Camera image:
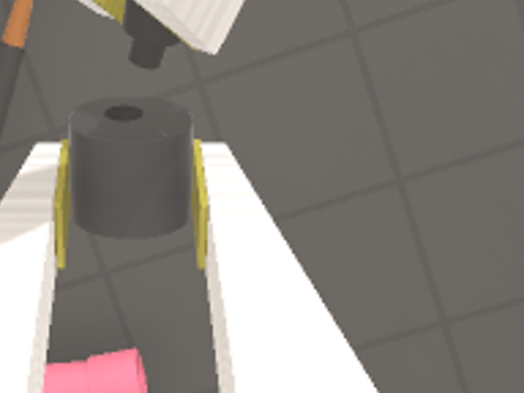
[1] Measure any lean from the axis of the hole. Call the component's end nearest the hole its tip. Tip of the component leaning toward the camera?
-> No
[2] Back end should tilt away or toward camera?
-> away
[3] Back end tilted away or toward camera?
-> toward
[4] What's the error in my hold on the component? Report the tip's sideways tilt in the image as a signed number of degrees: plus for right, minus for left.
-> -13°
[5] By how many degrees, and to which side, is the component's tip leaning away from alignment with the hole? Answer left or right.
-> 13 degrees, left
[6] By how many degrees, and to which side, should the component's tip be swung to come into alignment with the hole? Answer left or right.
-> 13 degrees, right
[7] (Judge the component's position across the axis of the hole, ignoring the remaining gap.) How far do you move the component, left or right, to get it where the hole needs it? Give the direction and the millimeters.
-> 3.1 mm left
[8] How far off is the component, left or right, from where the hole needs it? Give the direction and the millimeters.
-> 3.1 mm right
